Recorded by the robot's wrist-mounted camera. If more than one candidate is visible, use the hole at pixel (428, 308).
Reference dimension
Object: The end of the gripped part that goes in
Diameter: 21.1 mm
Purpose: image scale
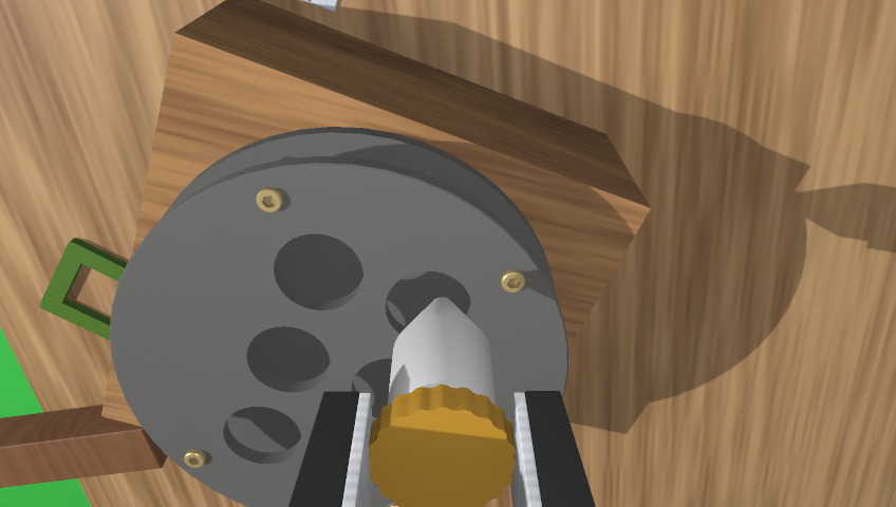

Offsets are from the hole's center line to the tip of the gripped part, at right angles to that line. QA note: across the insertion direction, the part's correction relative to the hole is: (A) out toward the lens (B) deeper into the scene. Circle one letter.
B

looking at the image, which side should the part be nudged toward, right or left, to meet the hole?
left

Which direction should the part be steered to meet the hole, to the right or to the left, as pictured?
It should be steered to the left.
